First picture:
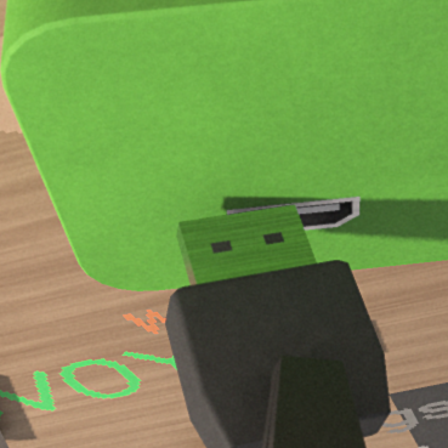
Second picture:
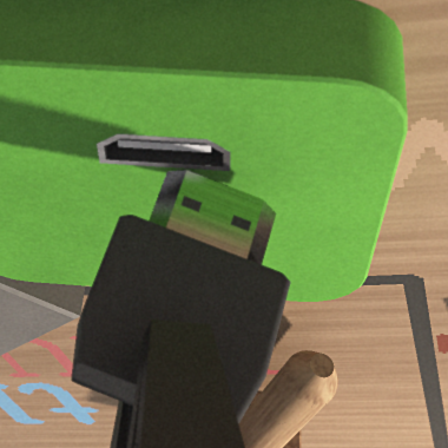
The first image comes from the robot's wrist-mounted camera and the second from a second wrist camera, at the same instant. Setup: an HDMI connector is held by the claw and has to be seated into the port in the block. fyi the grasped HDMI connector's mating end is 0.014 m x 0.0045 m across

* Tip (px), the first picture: (234, 222)
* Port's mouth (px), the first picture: (294, 217)
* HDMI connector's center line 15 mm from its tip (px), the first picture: (271, 336)
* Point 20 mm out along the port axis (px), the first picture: (312, 372)
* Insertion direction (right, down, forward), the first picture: [-0.10, -0.79, 0.60]
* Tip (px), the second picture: (221, 192)
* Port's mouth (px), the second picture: (163, 151)
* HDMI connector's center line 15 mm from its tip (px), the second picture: (185, 302)
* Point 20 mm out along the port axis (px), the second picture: (145, 306)
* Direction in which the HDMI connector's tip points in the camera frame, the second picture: [0.30, -0.75, 0.58]
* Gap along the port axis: 3 mm
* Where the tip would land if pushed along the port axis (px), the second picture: (222, 175)
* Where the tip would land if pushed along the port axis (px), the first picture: (233, 204)
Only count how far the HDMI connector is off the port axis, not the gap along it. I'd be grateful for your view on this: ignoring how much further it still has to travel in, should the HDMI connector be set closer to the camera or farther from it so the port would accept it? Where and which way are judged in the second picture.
closer
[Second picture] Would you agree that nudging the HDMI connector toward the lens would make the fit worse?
No
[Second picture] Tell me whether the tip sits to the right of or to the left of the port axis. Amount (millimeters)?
Right, 7 mm
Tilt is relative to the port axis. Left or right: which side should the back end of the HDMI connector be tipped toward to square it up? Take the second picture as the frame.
Right
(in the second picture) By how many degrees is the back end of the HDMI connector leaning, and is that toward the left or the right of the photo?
12.0°, toward the left.
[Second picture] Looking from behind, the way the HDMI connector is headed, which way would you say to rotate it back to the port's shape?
Counterclockwise.
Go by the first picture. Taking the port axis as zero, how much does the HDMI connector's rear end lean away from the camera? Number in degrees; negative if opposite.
0.6
